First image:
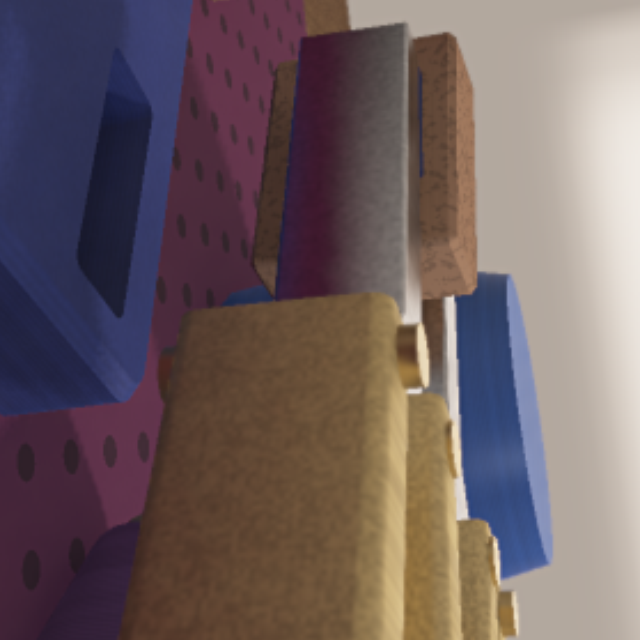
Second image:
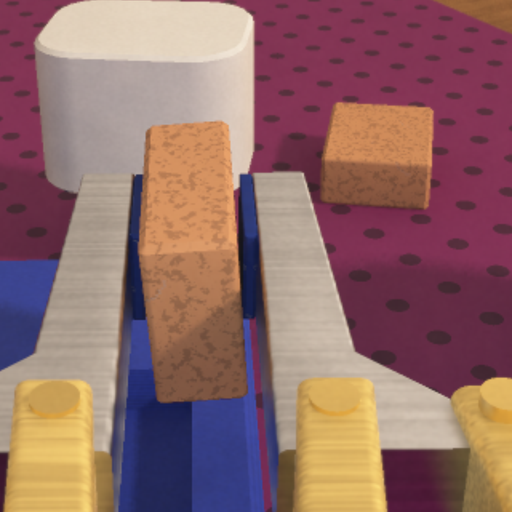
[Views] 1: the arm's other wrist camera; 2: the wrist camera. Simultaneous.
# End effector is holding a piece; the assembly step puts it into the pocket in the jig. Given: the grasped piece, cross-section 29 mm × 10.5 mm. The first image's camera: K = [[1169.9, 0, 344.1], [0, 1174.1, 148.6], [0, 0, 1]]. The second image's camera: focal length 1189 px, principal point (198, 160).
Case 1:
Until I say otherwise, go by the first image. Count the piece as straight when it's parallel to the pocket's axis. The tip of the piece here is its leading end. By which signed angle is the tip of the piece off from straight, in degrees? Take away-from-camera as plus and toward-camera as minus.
+4°
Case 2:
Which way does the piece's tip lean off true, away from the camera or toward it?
Away
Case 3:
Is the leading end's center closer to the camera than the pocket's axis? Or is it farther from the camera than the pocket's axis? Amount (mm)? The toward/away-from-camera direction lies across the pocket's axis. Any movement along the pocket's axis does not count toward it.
6.9 mm farther
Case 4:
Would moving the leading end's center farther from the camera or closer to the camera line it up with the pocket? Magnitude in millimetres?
6.9 mm closer
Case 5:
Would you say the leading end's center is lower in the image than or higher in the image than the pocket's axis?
Lower
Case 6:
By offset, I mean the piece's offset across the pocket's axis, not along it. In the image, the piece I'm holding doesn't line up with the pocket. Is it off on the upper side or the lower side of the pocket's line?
lower
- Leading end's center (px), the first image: (277, 184)
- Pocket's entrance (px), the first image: (118, 177)
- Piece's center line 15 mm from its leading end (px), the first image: (405, 165)
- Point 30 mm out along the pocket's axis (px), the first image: (384, 134)
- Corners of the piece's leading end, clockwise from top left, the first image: (274, 69), (300, 118), (280, 310), (250, 264)
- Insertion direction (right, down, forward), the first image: [-0.97, 0.15, 0.19]
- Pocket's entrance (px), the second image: (145, 439)
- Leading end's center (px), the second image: (201, 328)
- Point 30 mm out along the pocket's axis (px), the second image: (135, 238)
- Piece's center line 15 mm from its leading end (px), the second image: (191, 226)
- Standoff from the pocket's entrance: 15.9 mm
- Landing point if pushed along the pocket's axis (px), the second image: (203, 429)
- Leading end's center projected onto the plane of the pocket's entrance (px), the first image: (145, 205)
